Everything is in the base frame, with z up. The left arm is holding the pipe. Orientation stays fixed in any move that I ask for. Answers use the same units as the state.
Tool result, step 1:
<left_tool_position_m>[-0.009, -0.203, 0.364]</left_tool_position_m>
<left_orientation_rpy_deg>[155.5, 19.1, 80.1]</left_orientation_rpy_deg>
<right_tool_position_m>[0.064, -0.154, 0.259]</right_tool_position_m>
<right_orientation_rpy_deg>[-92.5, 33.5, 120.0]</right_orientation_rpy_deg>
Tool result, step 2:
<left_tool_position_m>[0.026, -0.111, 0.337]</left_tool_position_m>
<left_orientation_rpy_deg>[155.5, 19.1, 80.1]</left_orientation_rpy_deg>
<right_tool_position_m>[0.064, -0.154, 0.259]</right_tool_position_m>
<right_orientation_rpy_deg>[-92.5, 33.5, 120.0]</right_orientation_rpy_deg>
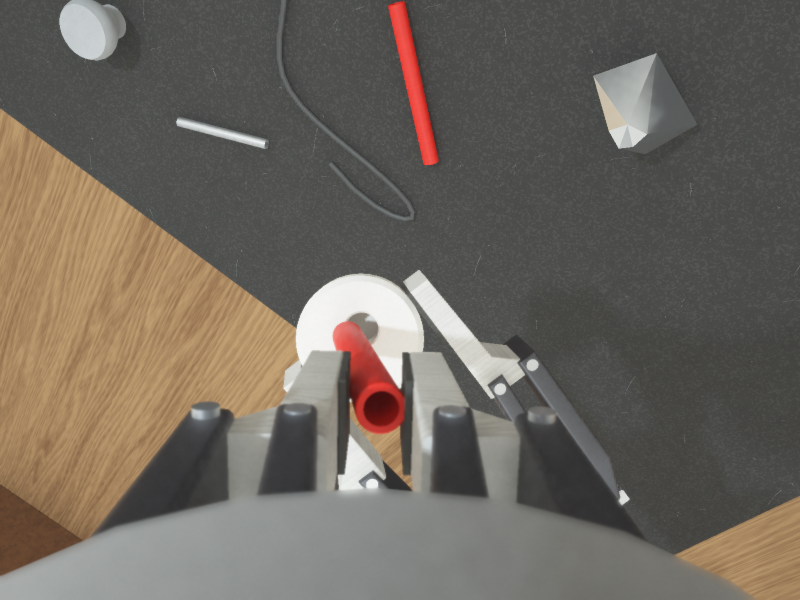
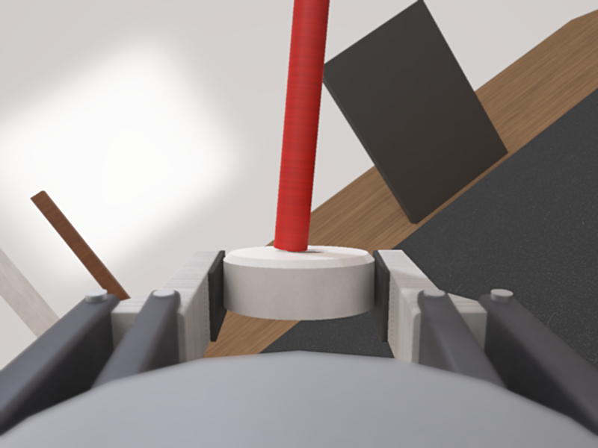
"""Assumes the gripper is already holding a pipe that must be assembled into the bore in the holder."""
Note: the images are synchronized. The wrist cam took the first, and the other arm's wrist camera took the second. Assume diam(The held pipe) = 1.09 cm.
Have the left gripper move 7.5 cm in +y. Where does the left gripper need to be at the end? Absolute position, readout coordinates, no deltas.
[0.026, -0.036, 0.337]
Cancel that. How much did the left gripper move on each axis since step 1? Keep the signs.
[0.035, 0.092, -0.027]
